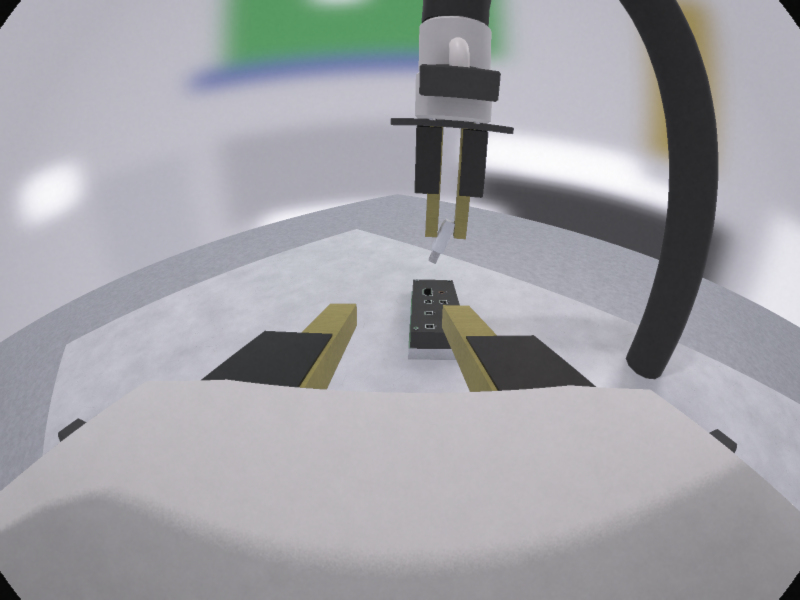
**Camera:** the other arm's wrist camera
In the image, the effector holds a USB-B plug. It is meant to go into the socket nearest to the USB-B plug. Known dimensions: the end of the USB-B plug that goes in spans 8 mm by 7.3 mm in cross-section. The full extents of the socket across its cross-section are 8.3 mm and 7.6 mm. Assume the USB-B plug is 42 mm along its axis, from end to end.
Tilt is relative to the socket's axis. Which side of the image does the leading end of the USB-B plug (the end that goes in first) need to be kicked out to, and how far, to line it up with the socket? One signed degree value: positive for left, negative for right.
-22°

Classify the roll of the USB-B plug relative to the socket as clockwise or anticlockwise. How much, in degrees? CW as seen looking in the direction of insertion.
Can't tell exactly from this view: somewhere between 22 degrees clockwise and 34 degrees anticlockwise. I'd look again from closer, or from another side.
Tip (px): (431, 261)
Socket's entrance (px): (429, 326)
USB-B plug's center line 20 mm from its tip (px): (440, 242)
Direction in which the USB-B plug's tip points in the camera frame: [-0.36, 0.83, 0.44]
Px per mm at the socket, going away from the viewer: 0.5
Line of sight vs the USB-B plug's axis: 73 degrees
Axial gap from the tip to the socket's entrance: 68.5 mm
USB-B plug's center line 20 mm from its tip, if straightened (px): (432, 240)
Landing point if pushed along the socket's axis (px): (429, 325)
